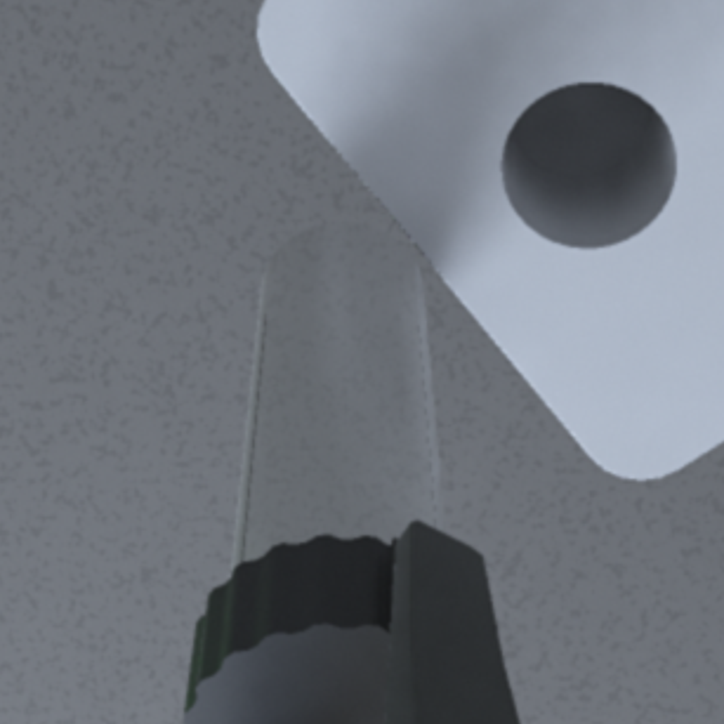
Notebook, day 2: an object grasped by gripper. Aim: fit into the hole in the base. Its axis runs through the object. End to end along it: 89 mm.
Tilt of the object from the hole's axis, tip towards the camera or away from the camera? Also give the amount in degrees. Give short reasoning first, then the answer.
Tip at (342, 289)
50 mm back along its center line: (341, 492)
If it were straight, that would be at (293, 438)
The difference has a component of 51.7 px away from the camera
At about 6.82 px/mm, that's 51.7 / 6.82 = 7.6 mm
Its back end leans asin(7.6 / 50) = 9° that way, so its tip points towards the camera
=> 9° towards
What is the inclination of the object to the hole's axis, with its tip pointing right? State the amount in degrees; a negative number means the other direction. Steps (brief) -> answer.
Tip at (342, 289)
50 mm back along its center line: (341, 492)
If it were straight, that would be at (293, 438)
The difference has a component of 51.4 px right
At about 7.75 px/mm, that's 51.4 / 7.75 = 6.6 mm
Its back end leans asin(6.6 / 50) = 8° that way, so its tip points left
=> -8
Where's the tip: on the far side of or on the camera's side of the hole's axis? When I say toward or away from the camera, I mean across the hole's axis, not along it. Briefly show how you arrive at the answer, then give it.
Tip at (342, 289), hole at (588, 167)
Gap along the axis ≈ 2.5 mm
Pushed straight in, it lands at (344, 283)
Its miss has a component of 144.7 px away from the camera
Scale that way ≈ 5.87 px/mm
Offset = 144.7 / 5.87 = 24.7 mm
=> far side
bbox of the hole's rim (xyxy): [501, 82, 677, 248]
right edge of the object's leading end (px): (414, 293)
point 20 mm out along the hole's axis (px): (595, 208)
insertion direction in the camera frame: [0.09, -0.33, 0.94]
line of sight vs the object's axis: 32°
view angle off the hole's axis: 17°
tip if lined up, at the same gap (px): (589, 171)
